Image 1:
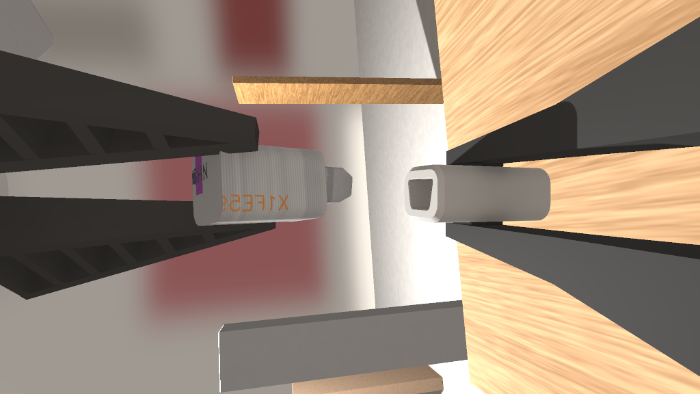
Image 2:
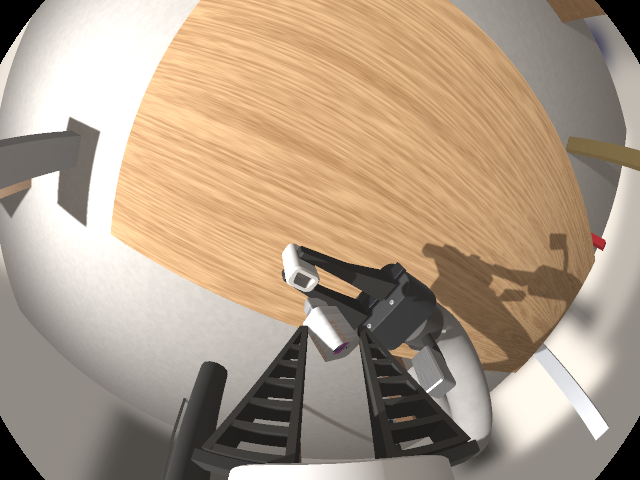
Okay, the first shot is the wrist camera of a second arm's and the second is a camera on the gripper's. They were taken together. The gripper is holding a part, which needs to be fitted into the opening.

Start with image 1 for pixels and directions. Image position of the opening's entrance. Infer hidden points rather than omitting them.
[419, 194]

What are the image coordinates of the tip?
[343, 187]

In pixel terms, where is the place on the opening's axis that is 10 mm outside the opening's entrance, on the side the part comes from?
[391, 193]

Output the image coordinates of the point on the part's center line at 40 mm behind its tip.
[212, 185]

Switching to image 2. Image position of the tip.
[310, 301]

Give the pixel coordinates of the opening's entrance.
[303, 281]

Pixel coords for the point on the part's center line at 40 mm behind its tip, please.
[341, 348]

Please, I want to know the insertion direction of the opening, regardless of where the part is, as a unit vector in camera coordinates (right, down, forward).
[-0.22, -0.41, 0.89]

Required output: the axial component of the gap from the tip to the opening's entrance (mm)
26 mm

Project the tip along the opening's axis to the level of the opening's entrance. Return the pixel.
[304, 279]

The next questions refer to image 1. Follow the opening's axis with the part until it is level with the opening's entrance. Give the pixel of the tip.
[419, 188]

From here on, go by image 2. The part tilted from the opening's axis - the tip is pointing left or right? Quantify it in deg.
left, 13 deg

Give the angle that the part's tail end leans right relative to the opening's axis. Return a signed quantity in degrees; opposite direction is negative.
13

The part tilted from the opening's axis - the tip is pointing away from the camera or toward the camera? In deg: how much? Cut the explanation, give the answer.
toward, 15 deg

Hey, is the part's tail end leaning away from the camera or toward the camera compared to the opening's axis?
away

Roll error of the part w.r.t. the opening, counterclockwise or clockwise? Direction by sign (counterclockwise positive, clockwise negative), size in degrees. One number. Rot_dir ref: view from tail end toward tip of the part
8

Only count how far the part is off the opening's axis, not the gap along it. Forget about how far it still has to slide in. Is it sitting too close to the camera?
Yes

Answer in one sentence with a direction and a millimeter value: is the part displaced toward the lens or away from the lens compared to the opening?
It is displaced 1 mm toward the lens.
